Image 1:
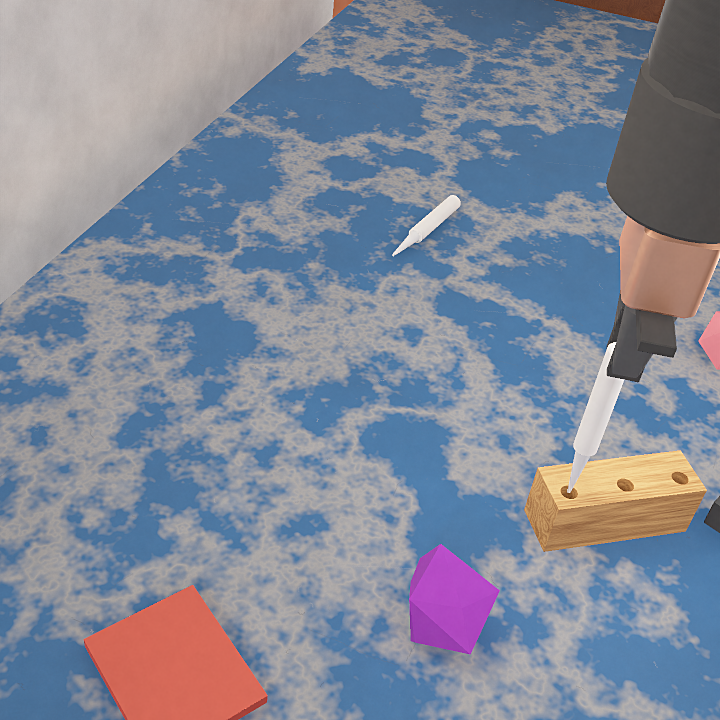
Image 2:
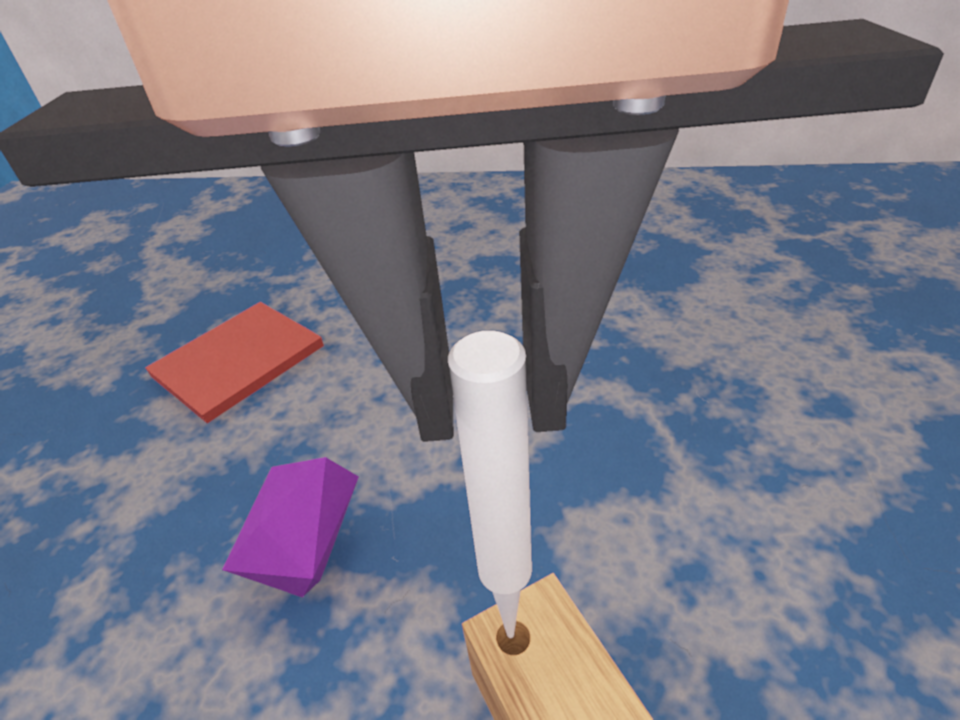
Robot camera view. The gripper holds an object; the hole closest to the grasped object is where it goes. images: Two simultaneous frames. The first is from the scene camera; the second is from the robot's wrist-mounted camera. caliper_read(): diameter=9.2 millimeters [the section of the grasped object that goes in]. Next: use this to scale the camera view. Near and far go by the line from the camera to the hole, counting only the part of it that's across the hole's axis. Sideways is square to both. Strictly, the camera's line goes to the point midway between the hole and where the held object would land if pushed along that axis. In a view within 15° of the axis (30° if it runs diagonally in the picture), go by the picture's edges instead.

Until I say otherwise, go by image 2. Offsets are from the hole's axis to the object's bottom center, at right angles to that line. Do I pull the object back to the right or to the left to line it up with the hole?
right
